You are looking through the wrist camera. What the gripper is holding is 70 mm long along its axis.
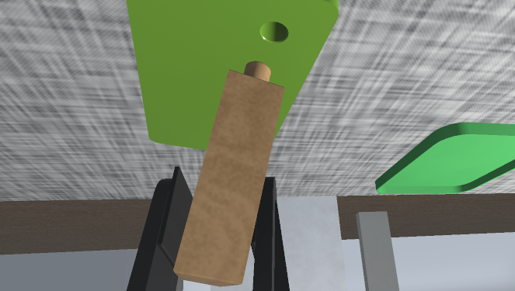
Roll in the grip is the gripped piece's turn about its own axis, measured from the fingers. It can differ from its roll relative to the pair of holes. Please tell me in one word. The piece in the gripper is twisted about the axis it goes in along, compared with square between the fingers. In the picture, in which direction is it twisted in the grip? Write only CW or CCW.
CW
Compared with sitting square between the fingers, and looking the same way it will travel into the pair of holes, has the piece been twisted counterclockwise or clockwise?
clockwise
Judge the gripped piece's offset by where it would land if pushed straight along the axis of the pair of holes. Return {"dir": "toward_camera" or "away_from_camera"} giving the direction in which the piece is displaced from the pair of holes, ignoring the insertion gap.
{"dir": "away_from_camera"}
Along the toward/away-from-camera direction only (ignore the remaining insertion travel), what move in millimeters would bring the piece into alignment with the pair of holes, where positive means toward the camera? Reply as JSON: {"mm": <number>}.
{"mm": 1.6}
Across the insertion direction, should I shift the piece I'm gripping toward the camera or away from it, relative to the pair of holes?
I should shift it toward the camera.
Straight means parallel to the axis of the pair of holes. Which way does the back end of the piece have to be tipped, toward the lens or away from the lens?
Toward the lens
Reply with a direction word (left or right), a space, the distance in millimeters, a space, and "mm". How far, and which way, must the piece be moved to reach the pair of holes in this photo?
right 4.0 mm
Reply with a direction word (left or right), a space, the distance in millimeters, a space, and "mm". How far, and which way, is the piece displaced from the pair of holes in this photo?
left 4.0 mm
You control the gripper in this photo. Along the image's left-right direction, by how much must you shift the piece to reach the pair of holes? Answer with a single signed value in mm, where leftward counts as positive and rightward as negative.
-4.0 mm
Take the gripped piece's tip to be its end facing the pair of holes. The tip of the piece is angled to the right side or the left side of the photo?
It is angled to the right side.
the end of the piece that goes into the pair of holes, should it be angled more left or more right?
left
